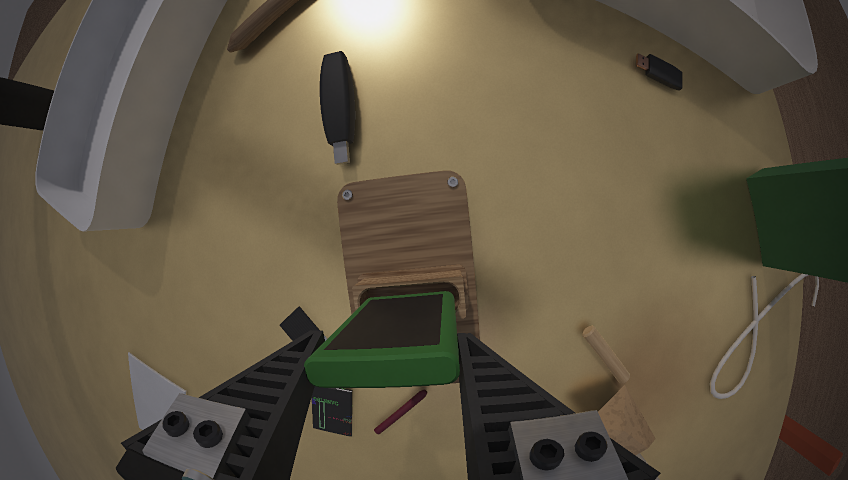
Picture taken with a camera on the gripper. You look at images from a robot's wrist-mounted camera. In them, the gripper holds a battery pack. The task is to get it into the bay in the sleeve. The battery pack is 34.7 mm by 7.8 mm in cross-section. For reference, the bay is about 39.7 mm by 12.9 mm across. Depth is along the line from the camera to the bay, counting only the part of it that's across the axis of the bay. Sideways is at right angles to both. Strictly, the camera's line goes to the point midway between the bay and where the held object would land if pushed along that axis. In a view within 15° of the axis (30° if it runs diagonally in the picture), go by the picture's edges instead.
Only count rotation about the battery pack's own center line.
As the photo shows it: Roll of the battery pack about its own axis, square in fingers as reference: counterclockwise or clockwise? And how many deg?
6.1° counterclockwise
